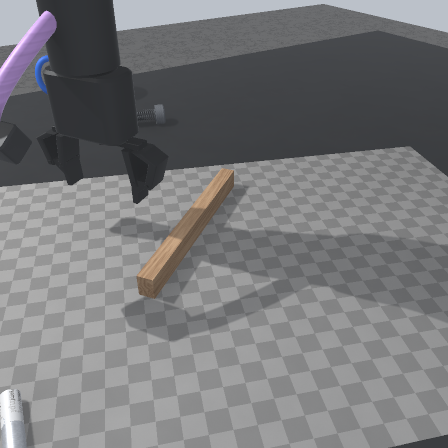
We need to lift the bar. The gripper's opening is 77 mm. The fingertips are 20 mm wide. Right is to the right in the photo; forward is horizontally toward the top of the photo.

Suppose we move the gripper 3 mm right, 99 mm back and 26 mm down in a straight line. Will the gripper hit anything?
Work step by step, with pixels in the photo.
Path of the gripper's tip: [107, 189] to [92, 271]
Height above the table: 57 mm to 31 mm
Nothing is in the way.
Answer: No
